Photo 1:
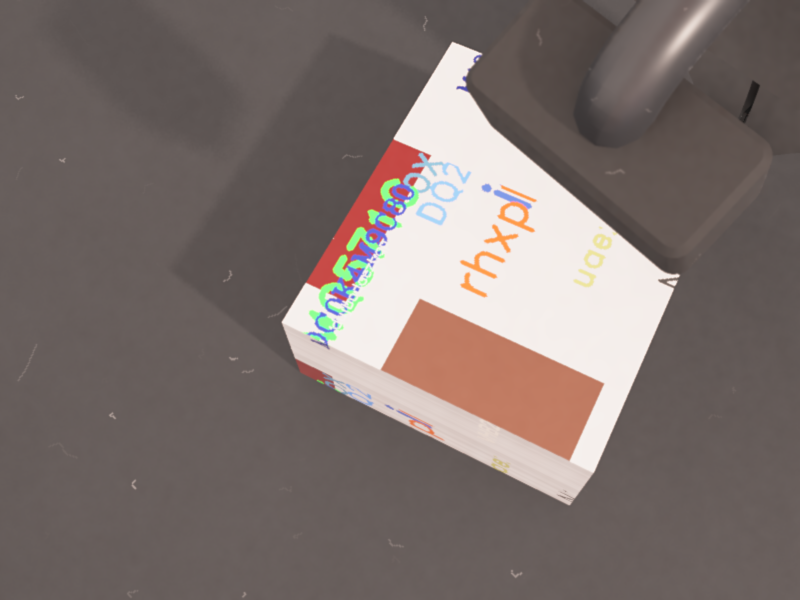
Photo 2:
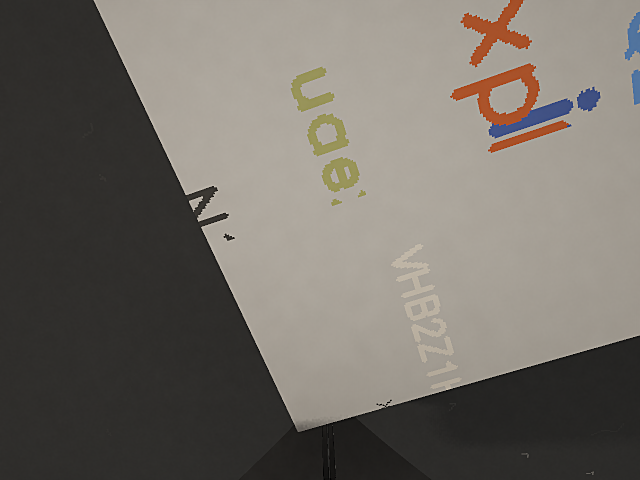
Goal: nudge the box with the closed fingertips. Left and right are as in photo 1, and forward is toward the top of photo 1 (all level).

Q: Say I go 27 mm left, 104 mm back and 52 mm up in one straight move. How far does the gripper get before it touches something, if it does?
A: About 19 mm
